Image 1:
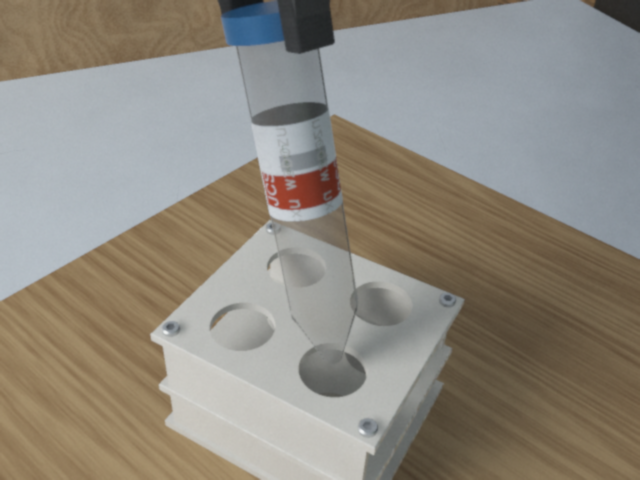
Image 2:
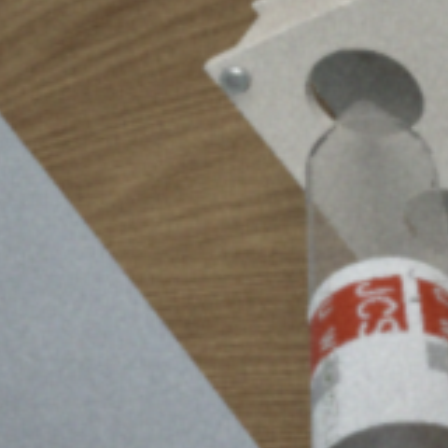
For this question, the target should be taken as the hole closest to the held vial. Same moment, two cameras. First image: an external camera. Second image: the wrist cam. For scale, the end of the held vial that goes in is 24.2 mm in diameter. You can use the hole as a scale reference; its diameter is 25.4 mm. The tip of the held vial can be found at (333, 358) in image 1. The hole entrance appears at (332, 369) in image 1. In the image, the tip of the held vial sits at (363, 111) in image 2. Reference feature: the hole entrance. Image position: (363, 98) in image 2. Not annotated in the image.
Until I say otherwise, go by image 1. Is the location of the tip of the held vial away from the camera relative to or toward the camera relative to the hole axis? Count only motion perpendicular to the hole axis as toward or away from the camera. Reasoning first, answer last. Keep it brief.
Image 1: tip at (333, 358), hole at (332, 369)
Image 2: tip at (363, 111), hole at (363, 98)
Let g be the gap along the axis, d the offset away from image 1's camera, and s the offset to the right in image 1
s ≈ -0.2 mm
In image 1 it looks 3.7 mm out along the axis: 0.63 g + 0.77 d = 3.7
In image 2 it looks 1.1 mm across the axis (right is positive): 0.98 d - 0.21 s = 1.1
Solving: g = 4.6 mm, d = 1.1 mm
Final answer: away
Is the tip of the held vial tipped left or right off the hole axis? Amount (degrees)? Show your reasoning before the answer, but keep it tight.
Tip at (333, 358)
50 mm back along its center line: (311, 236)
If it were straight, that would be at (342, 256)
The difference has a component of 33.1 px left
At about 3.08 px/mm, that's 33.1 / 3.08 = 10.7 mm
Its back end leans asin(10.7 / 50) = 12° that way, so its tip points right
Final answer: right, 12°
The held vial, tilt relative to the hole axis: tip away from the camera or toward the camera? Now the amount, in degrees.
toward, 14°
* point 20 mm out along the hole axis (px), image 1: (336, 332)
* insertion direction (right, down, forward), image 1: [-0.04, 0.76, 0.65]
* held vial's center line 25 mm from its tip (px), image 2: (371, 180)
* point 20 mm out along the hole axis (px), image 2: (337, 151)
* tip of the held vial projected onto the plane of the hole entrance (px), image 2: (368, 100)
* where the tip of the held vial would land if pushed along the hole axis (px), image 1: (332, 366)
